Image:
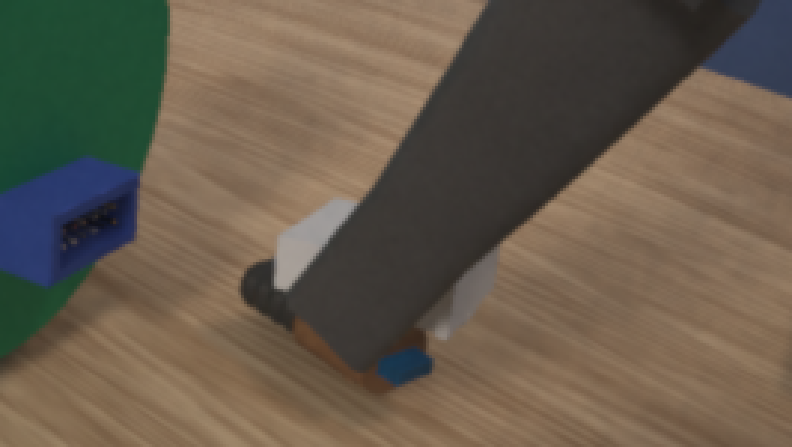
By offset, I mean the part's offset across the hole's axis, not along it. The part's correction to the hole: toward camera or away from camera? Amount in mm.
Away from camera, 6 mm.

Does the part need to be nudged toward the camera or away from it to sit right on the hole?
Away from it

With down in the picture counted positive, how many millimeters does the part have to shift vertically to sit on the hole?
9 mm

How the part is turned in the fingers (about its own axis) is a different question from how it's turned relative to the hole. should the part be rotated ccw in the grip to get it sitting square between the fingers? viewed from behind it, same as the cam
yes

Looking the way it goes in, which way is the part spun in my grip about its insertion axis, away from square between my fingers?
Clockwise

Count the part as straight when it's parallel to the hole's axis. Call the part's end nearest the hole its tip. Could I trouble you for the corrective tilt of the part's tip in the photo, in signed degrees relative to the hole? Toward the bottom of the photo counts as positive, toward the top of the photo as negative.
-4°

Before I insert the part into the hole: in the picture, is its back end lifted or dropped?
Lifted

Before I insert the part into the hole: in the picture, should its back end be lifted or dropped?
Dropped
